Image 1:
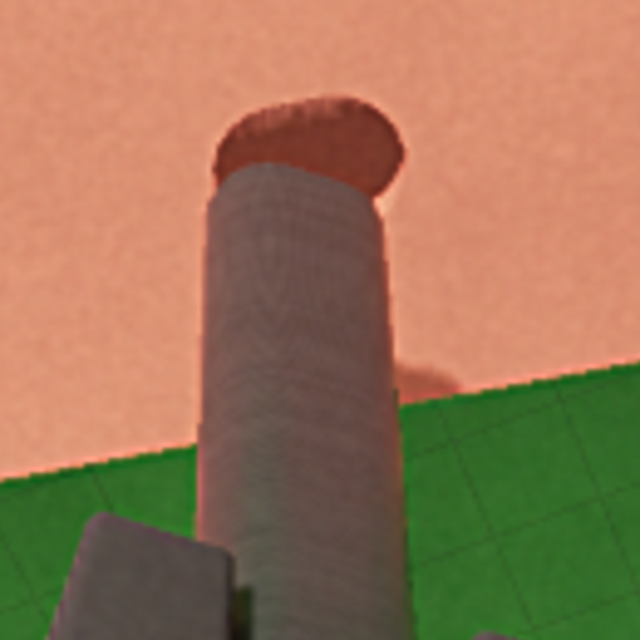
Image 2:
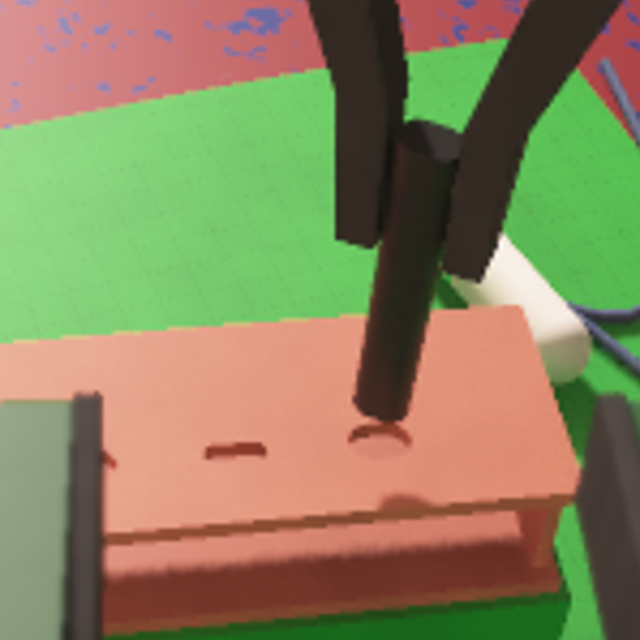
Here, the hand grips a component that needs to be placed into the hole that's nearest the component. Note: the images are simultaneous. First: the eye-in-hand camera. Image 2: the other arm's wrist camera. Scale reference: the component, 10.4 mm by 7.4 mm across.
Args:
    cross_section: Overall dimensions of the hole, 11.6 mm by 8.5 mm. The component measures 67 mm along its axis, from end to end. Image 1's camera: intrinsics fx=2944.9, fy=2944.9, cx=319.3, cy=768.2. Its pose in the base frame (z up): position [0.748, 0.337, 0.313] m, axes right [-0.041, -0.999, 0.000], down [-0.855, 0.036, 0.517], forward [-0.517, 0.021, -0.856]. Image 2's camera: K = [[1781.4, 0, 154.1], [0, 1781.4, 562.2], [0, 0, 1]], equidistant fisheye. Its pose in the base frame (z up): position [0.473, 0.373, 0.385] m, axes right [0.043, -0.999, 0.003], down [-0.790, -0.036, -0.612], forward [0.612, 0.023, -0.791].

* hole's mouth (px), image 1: [309, 170]
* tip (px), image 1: [295, 231]
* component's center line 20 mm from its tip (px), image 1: [299, 413]
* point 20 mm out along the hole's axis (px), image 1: [308, 299]
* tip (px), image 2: [381, 404]
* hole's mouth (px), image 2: [380, 440]
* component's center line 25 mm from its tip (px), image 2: [398, 315]
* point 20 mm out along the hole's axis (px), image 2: [391, 364]
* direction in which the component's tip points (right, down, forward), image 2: [-0.01, 0.52, 0.86]
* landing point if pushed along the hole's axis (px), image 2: [375, 440]
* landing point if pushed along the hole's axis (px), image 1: [296, 171]
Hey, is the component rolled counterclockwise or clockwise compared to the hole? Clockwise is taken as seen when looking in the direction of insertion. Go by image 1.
clockwise
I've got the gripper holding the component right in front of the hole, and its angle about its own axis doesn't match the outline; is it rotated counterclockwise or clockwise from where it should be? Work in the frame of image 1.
It's rotated 31° clockwise from where it should be.
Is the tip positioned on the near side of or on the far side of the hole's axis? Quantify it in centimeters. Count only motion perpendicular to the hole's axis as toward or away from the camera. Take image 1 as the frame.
0.01 cm to the far side
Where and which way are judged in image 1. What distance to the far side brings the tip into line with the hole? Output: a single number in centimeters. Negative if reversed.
-0.01
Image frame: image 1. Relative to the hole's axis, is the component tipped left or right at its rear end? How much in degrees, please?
1° right
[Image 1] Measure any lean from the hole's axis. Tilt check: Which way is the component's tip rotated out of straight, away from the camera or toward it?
The tip is rotated 6° toward the camera.
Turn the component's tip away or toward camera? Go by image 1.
away
